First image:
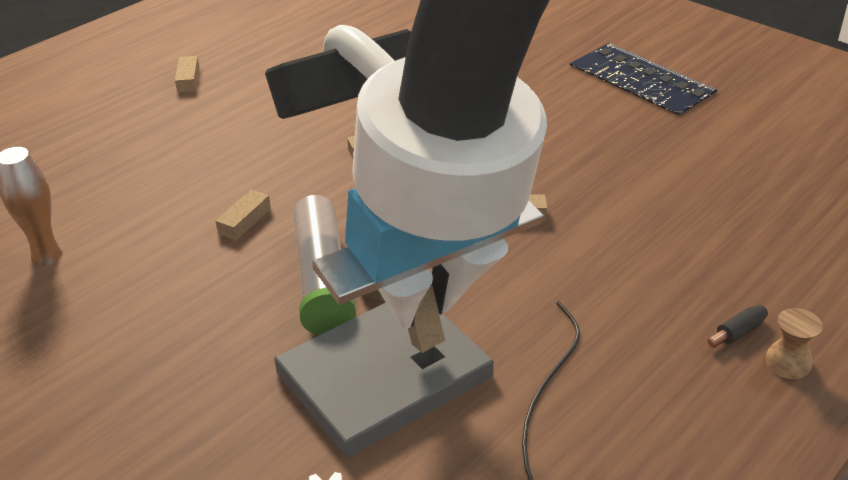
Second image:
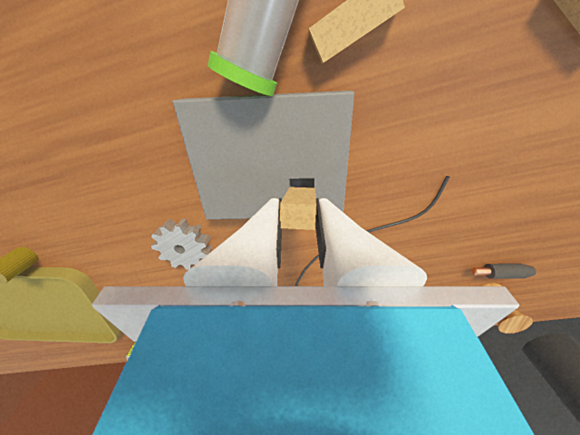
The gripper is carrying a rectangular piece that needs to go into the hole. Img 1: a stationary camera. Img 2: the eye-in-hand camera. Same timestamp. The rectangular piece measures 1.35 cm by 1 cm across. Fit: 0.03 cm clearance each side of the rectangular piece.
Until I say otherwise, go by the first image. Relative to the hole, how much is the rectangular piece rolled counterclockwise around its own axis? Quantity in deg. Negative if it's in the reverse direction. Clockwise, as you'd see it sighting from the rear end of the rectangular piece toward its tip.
-2.8
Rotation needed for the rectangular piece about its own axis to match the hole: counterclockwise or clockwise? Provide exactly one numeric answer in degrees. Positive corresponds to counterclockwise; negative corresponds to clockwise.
2.8
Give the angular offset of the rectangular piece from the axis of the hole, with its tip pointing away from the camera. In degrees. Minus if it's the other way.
-10.4
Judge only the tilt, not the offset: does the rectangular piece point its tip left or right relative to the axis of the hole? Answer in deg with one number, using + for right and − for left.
10.3
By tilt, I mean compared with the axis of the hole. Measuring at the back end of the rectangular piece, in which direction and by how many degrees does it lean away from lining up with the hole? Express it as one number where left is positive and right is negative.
+10.3°
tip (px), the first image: (428, 342)
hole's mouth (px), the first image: (427, 356)
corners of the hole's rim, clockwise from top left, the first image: (409, 356), (433, 344), (445, 356), (422, 369)
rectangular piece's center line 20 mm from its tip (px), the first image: (420, 308)
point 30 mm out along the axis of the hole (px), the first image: (426, 312)
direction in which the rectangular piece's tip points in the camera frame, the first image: [0.20, 0.86, 0.47]
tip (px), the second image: (302, 197)
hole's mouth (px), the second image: (301, 187)
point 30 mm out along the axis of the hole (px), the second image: (301, 214)
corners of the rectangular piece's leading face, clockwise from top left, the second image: (289, 187), (315, 188), (314, 206), (289, 205)
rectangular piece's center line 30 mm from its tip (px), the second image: (298, 213)
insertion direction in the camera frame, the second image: [0.04, -0.53, 0.85]
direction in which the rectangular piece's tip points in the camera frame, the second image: [0.10, -0.30, 0.95]
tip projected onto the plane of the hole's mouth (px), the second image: (301, 188)
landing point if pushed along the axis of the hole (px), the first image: (429, 357)
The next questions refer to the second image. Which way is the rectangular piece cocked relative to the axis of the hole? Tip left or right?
right
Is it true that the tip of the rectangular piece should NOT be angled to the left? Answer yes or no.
no
